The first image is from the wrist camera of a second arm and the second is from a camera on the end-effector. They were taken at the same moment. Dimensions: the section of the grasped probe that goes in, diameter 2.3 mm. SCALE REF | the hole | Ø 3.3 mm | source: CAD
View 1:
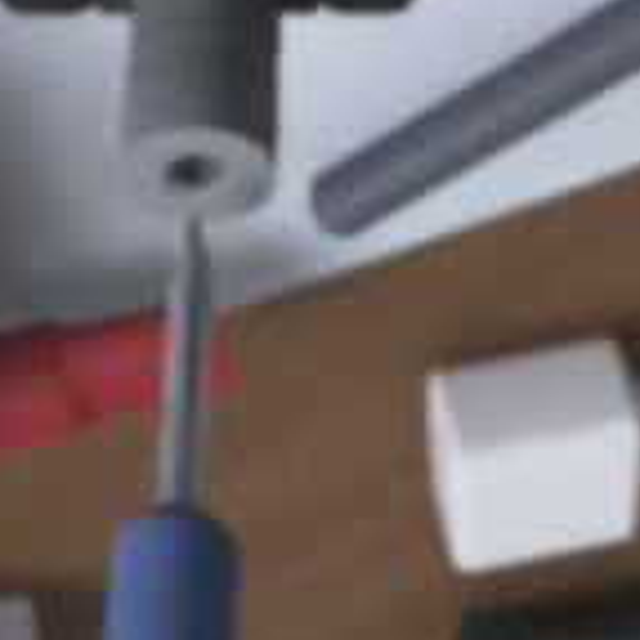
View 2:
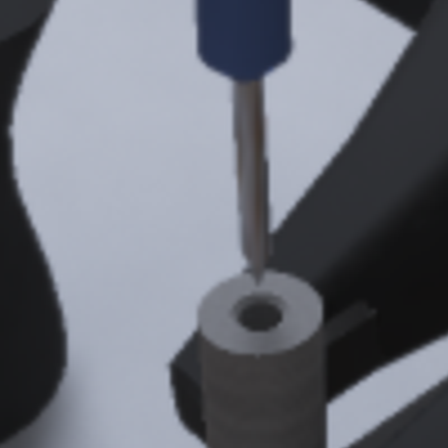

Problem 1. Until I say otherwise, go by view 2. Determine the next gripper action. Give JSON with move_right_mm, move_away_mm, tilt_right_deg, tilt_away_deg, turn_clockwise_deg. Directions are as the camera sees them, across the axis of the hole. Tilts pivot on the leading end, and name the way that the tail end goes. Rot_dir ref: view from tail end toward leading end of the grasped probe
{"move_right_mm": 0.0, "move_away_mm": 0.0, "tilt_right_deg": 0, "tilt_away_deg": 0, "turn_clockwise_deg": 0}
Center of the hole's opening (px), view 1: (197, 177)
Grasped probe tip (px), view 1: (195, 214)
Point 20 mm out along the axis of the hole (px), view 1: (180, 483)
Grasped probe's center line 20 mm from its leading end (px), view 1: (177, 530)
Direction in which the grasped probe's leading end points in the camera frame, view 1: [0.00, -0.78, 0.62]
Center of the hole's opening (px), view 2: (259, 312)
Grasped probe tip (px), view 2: (258, 284)
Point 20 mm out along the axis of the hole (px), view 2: (247, 91)
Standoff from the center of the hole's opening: 3 mm
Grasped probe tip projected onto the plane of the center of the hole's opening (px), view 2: (259, 312)
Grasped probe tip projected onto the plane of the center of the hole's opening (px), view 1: (197, 177)

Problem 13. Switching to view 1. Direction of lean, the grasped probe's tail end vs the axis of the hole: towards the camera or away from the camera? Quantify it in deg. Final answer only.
0.0°
